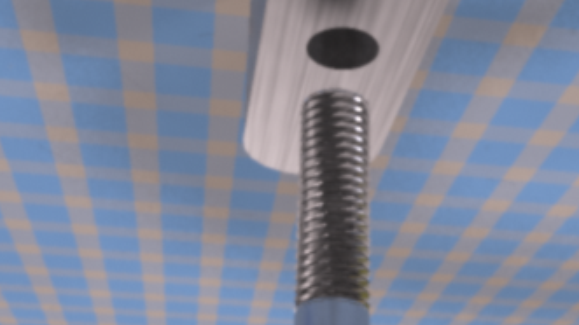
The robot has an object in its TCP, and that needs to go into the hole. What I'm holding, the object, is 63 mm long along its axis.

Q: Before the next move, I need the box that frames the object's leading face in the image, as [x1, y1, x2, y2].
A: [301, 87, 369, 126]
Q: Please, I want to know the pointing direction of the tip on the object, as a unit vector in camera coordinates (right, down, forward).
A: [0.01, -0.92, 0.39]
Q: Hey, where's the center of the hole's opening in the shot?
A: x=342, y=49
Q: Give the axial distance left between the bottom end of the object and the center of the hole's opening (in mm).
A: 8.9 mm
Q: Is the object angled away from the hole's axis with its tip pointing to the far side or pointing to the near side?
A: far side
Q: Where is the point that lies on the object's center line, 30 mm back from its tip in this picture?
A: x=332, y=301
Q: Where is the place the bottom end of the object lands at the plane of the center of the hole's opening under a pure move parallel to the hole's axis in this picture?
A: x=336, y=53
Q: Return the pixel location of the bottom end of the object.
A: x=335, y=107
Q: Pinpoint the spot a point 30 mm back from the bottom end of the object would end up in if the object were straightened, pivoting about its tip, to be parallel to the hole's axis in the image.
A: x=332, y=307
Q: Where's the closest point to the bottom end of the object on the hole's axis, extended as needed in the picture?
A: x=342, y=103
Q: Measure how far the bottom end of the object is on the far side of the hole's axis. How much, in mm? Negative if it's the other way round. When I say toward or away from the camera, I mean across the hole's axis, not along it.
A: 1.1
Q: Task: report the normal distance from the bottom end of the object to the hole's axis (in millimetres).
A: 1.4 mm
